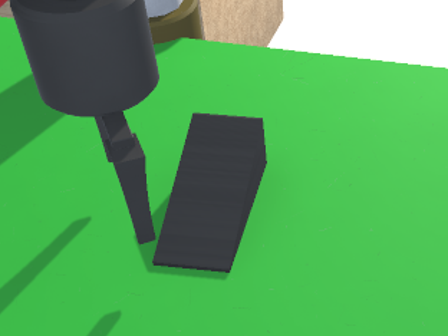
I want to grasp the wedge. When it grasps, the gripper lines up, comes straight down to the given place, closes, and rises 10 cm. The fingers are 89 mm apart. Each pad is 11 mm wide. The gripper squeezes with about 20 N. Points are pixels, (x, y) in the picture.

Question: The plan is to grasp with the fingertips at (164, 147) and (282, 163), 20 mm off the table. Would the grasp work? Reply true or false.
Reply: true
